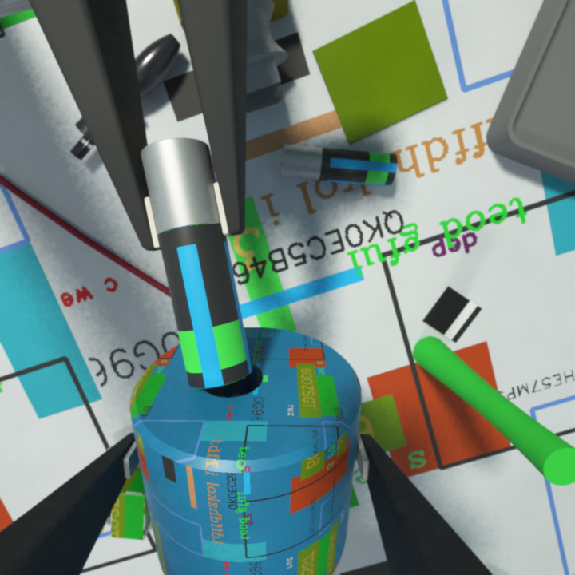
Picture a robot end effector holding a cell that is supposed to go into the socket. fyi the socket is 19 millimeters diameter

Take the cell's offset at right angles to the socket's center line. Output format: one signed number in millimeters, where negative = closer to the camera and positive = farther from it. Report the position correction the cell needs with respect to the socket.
4.1
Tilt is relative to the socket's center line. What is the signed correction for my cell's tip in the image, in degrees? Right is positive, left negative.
-7°
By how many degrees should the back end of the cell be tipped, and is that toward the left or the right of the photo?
7°, toward the right.
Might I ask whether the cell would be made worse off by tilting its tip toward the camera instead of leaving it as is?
Yes
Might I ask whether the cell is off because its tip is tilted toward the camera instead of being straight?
Yes
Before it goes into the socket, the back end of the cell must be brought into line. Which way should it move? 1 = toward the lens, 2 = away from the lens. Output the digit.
1
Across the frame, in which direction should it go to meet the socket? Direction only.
right
